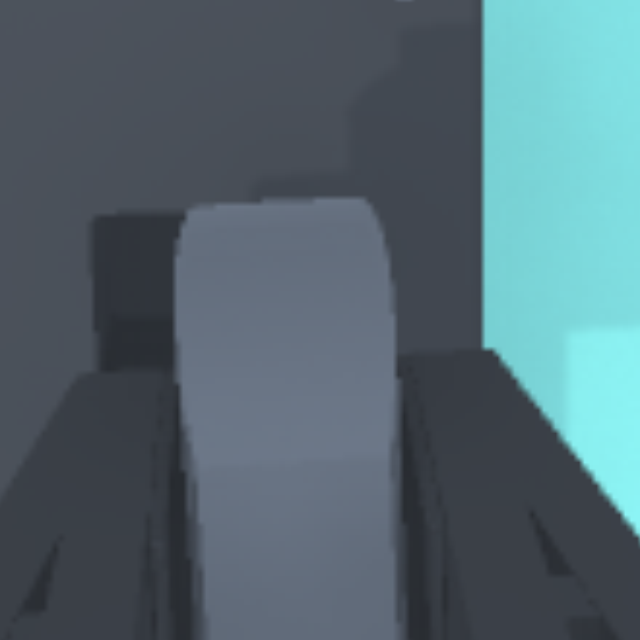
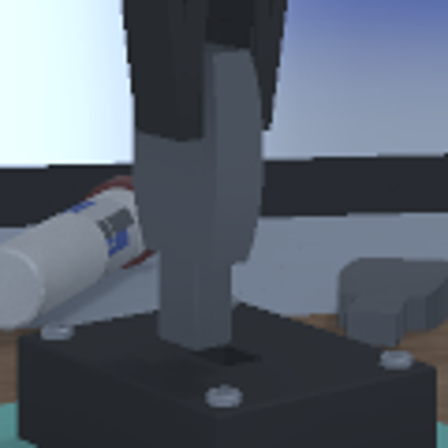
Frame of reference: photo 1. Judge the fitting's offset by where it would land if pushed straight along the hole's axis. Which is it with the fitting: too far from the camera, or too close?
Too close to the camera, 3.0 mm.
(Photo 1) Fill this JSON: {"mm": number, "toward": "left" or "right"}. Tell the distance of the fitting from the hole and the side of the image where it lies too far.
{"mm": 8.4, "toward": "right"}
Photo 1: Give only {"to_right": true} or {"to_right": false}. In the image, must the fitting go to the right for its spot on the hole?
{"to_right": false}
